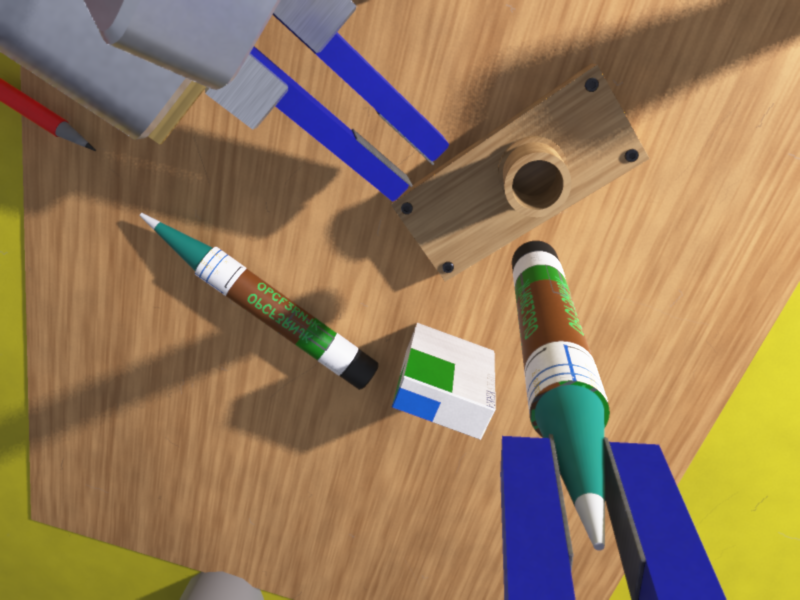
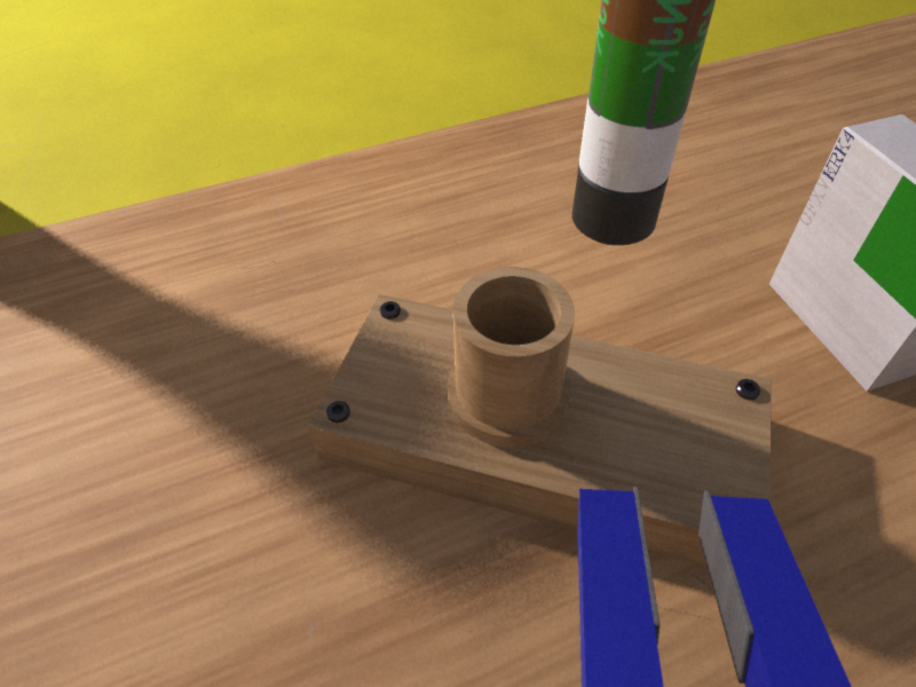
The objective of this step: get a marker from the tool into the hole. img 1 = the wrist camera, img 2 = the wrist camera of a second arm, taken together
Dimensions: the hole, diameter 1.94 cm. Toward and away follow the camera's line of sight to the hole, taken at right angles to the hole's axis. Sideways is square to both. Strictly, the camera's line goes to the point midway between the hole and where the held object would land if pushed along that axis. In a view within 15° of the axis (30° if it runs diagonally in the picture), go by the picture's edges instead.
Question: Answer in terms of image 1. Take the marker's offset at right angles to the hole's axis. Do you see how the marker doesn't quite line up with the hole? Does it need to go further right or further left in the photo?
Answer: It needs to go further right.
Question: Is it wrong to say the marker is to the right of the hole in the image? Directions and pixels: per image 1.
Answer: Yes
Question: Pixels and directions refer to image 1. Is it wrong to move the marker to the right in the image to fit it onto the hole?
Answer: No
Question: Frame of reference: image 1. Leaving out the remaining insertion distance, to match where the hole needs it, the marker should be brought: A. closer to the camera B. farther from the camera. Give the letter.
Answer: A
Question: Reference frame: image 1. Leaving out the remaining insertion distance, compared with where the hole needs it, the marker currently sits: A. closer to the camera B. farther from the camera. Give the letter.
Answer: B
